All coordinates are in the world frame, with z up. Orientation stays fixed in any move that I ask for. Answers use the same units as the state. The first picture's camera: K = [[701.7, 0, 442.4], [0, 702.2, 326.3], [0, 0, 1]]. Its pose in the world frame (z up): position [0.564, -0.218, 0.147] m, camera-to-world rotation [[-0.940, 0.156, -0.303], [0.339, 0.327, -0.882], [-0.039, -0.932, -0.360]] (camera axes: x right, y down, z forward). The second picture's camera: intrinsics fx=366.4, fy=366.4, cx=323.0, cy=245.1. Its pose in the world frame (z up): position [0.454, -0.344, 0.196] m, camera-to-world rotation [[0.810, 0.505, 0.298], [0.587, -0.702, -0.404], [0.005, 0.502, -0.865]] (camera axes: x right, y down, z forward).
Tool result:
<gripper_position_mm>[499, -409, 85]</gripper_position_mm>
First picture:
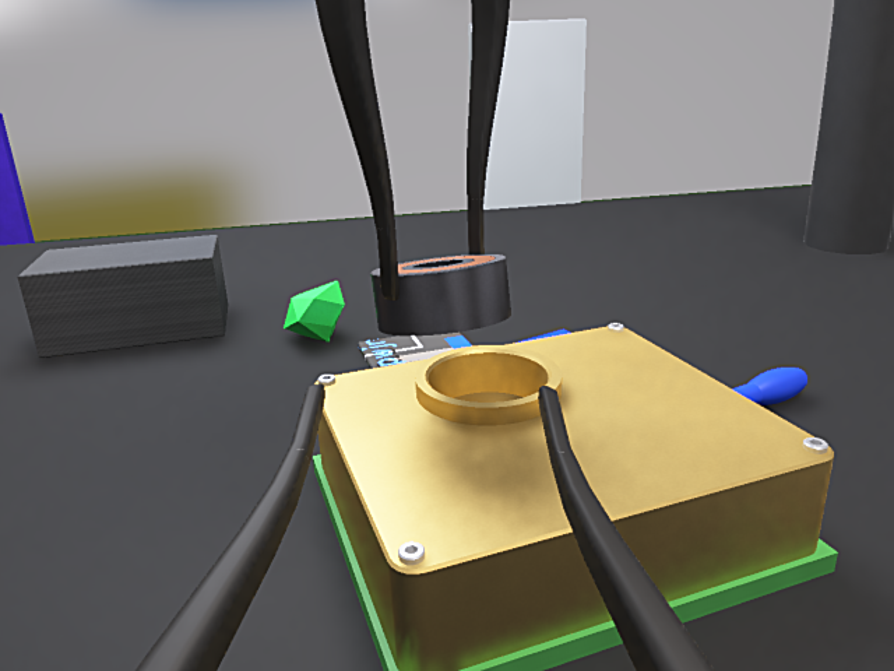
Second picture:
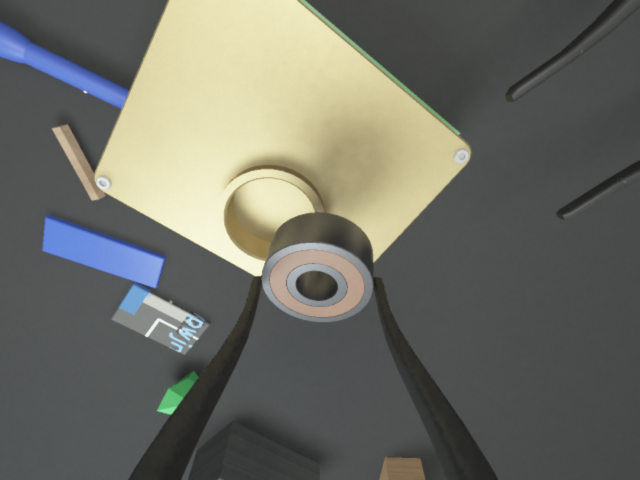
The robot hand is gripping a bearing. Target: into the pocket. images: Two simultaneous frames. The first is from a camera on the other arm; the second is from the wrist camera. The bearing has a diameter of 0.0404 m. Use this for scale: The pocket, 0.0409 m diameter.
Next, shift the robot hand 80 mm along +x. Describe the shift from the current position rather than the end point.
[80, 0, 0]
